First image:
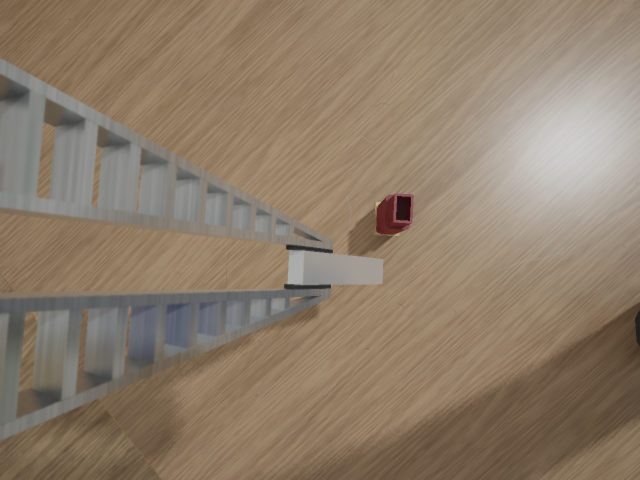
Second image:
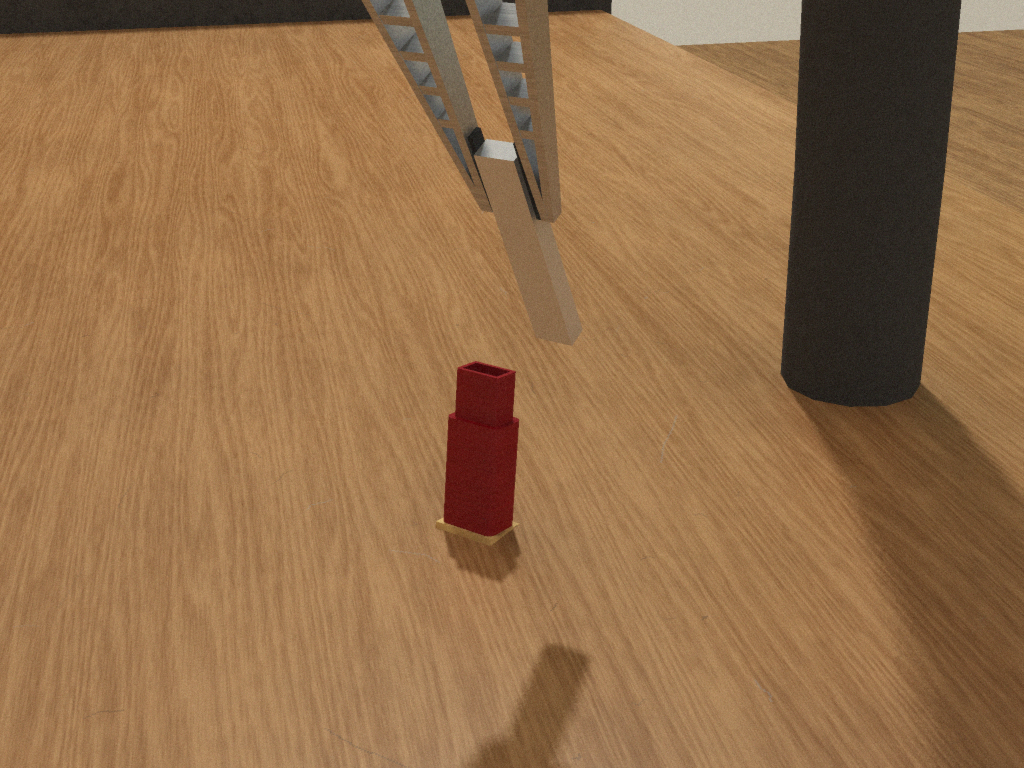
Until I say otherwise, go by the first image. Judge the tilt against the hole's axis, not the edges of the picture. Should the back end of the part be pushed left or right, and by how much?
Right, 33°

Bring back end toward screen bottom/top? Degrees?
Toward screen bottom, 2°

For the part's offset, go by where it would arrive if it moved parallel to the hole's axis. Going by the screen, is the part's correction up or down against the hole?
The correction is up on the screen.

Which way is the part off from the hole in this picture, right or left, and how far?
Left, 17.4 mm

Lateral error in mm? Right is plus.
-17.4 mm
